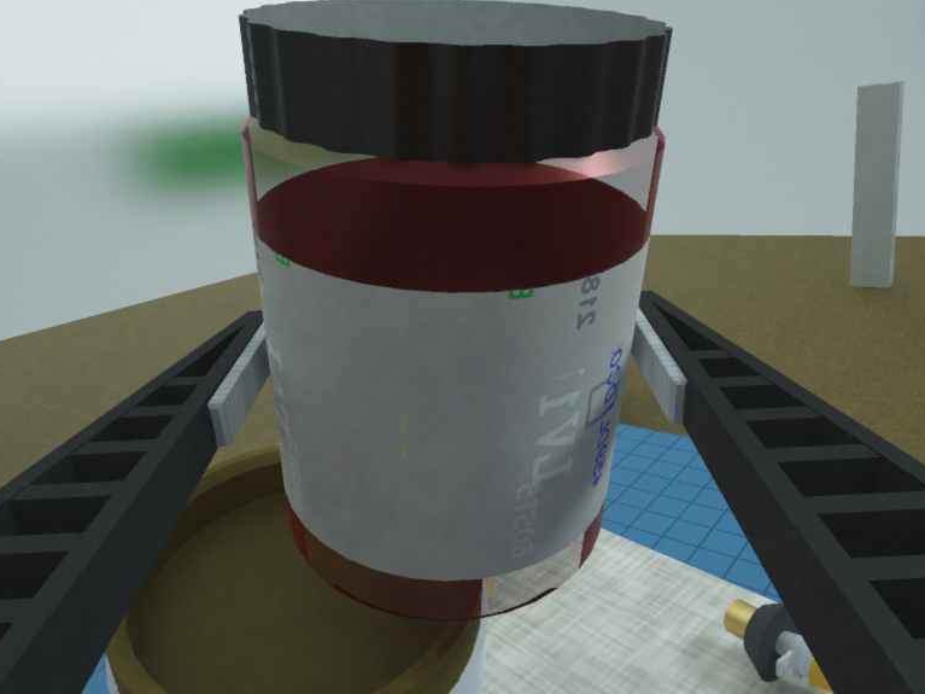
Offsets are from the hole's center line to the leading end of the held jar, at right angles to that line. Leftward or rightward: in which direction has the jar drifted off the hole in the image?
Rightward

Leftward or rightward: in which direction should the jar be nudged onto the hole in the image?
Leftward

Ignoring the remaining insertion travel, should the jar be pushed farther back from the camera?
No.

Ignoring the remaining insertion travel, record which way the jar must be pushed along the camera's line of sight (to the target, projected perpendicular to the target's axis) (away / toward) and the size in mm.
Toward, 1.6 mm
